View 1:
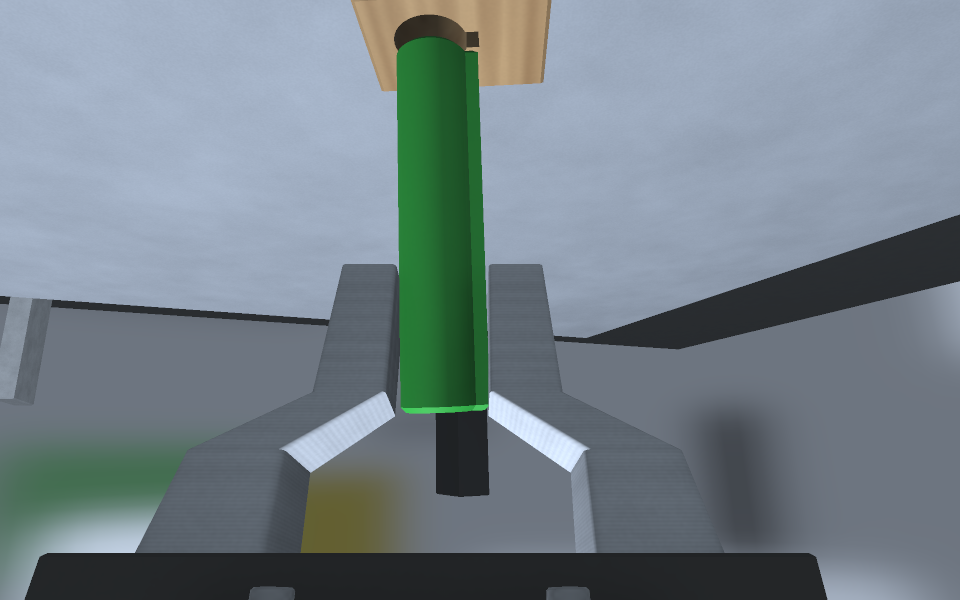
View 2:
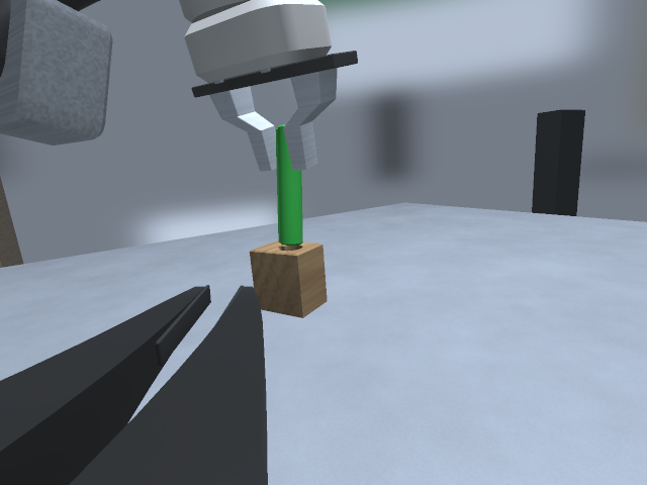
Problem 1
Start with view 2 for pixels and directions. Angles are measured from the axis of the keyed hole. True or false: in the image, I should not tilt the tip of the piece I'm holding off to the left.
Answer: True

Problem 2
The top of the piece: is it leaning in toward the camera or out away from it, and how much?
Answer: Out away from the camera, 5 degrees

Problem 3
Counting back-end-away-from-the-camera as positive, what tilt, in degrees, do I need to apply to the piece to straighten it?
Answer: -5 degrees

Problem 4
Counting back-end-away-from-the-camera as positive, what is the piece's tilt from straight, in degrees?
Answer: 5 degrees

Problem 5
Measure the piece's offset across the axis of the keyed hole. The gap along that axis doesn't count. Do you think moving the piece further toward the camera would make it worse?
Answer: No
